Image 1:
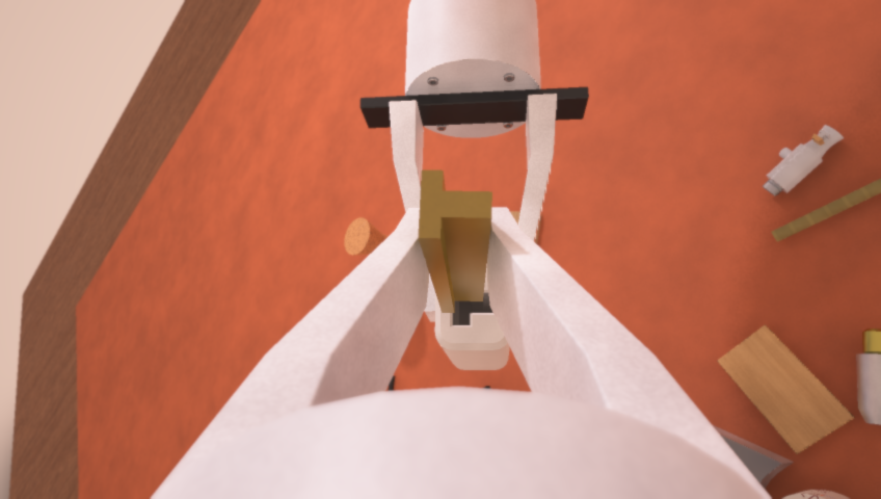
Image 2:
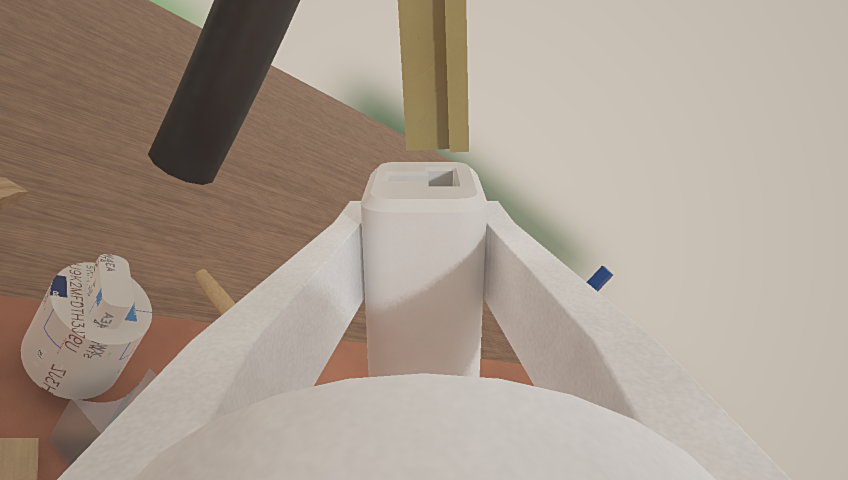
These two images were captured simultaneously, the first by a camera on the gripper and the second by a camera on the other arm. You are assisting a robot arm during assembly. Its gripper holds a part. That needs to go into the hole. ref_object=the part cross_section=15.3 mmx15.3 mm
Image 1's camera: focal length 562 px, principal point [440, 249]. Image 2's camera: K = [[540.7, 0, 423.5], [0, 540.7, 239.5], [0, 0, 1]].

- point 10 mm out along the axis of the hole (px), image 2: [421, 137]
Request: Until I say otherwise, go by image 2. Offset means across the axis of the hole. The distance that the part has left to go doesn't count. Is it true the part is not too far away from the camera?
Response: Yes
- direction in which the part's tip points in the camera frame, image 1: [0.05, 0.27, 0.96]
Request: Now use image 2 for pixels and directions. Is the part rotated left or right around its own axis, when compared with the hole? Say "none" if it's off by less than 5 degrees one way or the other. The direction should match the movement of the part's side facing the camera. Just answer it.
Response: none
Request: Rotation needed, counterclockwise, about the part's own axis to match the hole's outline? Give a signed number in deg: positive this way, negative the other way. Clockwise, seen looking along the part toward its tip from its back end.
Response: 2.0
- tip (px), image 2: [437, 147]
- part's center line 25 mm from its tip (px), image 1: [461, 278]
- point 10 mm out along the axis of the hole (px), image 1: [473, 296]
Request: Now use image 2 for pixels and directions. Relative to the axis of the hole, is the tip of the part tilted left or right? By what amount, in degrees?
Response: 2.7 degrees right
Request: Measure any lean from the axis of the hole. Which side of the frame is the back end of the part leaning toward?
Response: Left
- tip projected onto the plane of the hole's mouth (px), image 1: [464, 297]
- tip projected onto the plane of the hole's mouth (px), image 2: [437, 178]
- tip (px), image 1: [462, 293]
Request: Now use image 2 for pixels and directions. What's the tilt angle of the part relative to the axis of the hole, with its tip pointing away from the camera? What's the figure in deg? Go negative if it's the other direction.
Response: -2.3
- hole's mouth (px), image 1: [474, 302]
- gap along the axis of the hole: 8 mm
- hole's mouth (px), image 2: [421, 176]
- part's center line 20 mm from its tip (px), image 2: [434, 63]
